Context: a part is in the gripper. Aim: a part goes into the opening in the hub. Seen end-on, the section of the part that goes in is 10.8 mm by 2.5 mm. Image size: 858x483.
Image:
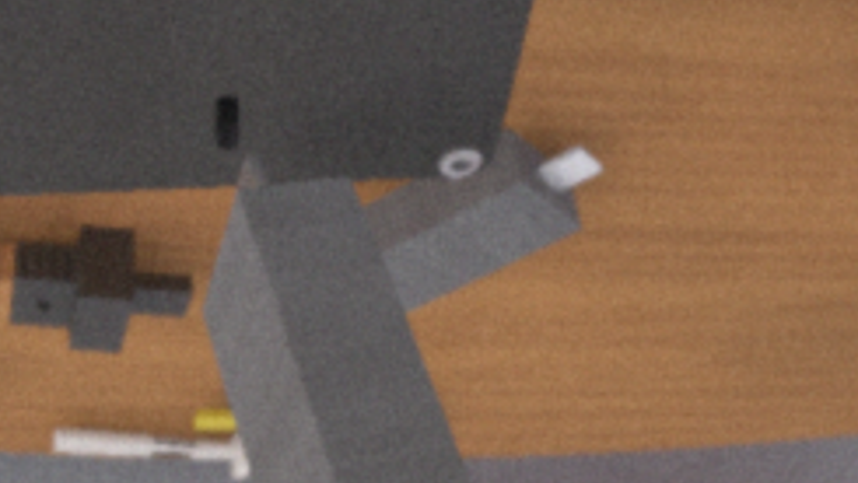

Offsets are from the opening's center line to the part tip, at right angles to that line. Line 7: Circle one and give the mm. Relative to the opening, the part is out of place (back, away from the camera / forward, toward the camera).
Back, away from the camera, 2 mm
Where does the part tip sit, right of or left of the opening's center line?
Right
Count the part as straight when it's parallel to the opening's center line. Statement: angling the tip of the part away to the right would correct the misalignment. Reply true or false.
true
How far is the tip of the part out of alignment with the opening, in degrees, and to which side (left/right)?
12 degrees, left
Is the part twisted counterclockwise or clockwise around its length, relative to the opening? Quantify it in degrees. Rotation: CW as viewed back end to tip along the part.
Clockwise, 11°
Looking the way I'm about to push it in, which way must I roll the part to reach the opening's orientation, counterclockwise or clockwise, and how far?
Counterclockwise, 11°.
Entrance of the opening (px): (227, 123)
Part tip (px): (248, 177)
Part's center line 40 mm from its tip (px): (343, 456)
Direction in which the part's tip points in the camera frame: [-0.25, -0.74, 0.62]
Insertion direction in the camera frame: [-0.03, -0.78, 0.63]
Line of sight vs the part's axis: 55°
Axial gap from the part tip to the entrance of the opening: 8 mm
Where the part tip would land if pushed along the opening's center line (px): (245, 129)
